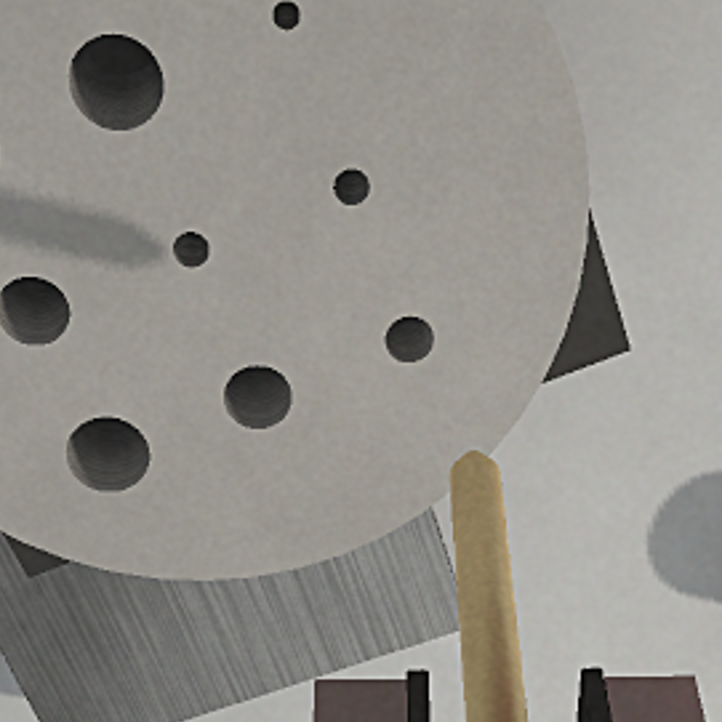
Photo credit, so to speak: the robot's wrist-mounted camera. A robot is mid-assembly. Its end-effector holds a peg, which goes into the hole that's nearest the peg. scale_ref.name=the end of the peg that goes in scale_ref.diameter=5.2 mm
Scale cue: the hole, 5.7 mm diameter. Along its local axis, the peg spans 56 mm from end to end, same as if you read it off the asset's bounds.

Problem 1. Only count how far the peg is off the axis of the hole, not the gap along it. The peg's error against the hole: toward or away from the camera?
Away
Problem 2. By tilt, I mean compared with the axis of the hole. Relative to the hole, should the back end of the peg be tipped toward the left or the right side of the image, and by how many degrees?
Toward the right side, 8 degrees
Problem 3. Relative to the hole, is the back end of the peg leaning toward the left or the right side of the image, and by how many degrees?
Toward the left side, 8 degrees
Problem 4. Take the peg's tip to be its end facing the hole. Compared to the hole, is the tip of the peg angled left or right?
Right.
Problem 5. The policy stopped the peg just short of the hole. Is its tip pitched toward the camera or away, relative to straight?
Its tip is pitched toward the camera.
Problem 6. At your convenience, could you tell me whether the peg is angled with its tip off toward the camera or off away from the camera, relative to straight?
Toward
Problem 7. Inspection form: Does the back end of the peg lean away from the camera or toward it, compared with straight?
The back end leans 4° away from the camera.
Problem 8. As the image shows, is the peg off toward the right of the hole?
Yes
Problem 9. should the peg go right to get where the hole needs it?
no
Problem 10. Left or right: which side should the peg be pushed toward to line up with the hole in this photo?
left
